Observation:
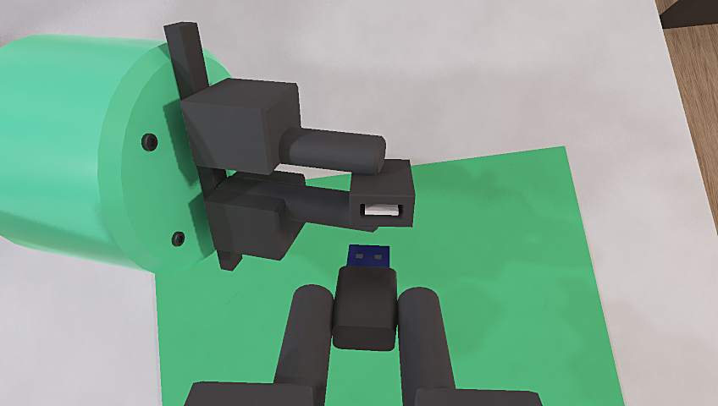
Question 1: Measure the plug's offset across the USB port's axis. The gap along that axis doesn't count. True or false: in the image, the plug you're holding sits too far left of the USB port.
True
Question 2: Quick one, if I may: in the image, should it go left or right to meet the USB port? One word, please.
right
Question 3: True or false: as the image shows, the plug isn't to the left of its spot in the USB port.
False
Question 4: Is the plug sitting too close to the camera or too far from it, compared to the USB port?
Too far
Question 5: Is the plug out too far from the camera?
Yes
